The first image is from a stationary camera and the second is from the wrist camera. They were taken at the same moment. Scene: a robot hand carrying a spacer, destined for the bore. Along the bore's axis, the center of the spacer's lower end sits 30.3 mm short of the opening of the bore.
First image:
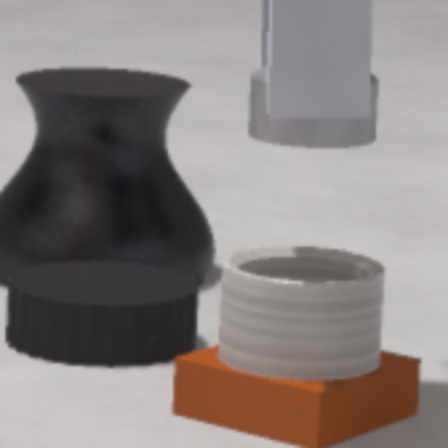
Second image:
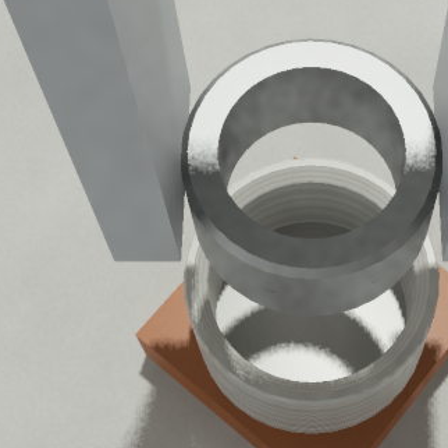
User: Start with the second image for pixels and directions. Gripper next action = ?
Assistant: It's lined up and straight, so guide it straight in.
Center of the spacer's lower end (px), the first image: (311, 136)
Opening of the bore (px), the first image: (304, 263)
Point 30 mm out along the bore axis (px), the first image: (311, 137)
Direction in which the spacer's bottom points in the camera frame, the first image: [-0.05, 0.99, 0.10]
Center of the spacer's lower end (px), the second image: (311, 199)
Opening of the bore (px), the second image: (311, 274)
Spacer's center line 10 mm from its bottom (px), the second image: (311, 167)
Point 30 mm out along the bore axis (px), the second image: (311, 198)
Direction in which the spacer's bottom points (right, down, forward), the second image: [0.00, 0.42, 0.91]
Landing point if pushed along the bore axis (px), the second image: (311, 275)
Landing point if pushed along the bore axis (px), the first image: (304, 263)
